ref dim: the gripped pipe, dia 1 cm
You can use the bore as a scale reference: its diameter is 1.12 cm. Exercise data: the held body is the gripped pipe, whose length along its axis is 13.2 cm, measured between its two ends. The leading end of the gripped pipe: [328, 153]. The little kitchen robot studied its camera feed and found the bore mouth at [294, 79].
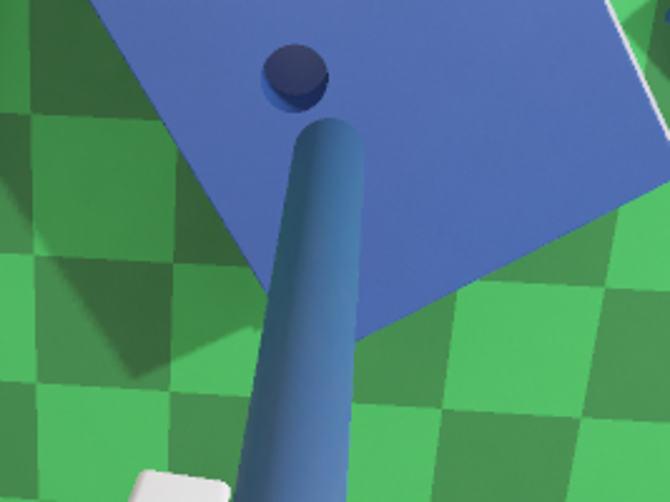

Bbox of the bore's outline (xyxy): [260, 44, 328, 112]
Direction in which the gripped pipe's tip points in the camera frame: [0.13, -0.54, 0.83]
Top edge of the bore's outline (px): [295, 44]
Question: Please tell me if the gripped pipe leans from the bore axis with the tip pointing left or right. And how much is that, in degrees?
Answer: Right, 1°
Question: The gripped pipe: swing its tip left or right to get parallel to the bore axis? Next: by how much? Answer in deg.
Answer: Left, 1°
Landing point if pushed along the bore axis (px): [331, 76]
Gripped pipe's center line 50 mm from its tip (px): [312, 294]
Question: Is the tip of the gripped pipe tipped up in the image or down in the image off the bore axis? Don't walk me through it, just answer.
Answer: Up
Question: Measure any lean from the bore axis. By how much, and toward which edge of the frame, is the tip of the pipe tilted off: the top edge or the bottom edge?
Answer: 2° toward the top edge
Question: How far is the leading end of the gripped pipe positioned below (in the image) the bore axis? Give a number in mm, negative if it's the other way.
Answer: -0.6
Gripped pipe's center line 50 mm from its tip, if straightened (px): [324, 284]
